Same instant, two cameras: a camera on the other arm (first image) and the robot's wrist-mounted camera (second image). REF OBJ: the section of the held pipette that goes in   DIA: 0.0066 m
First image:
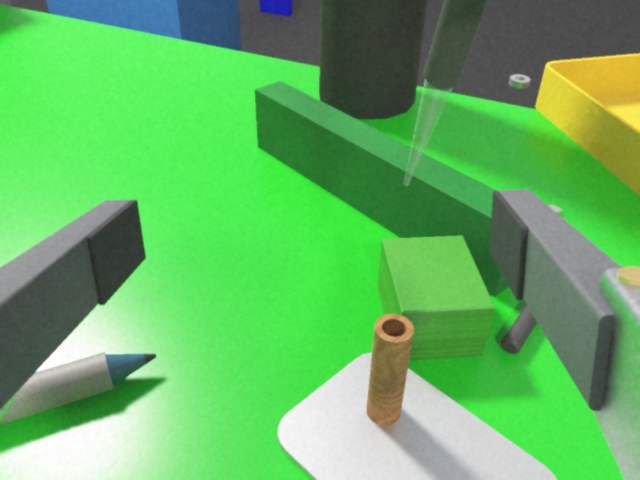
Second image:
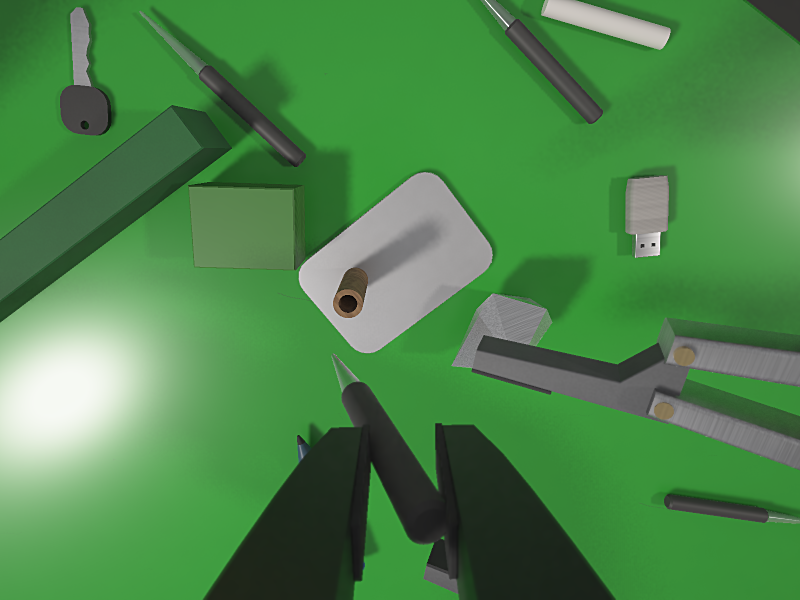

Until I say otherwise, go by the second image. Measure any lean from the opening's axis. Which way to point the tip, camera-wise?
Toward the camera.

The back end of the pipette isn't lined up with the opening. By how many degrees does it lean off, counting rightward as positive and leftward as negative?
+14°

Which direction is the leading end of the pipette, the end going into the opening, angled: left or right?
left

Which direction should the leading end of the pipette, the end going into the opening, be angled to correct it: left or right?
right

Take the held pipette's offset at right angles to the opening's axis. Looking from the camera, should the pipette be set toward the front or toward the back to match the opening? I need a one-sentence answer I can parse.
It should be set toward the front.

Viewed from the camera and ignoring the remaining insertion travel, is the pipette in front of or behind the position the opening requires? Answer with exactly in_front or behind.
behind

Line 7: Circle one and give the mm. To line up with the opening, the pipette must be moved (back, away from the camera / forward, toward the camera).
Forward, toward the camera, 1.7 mm
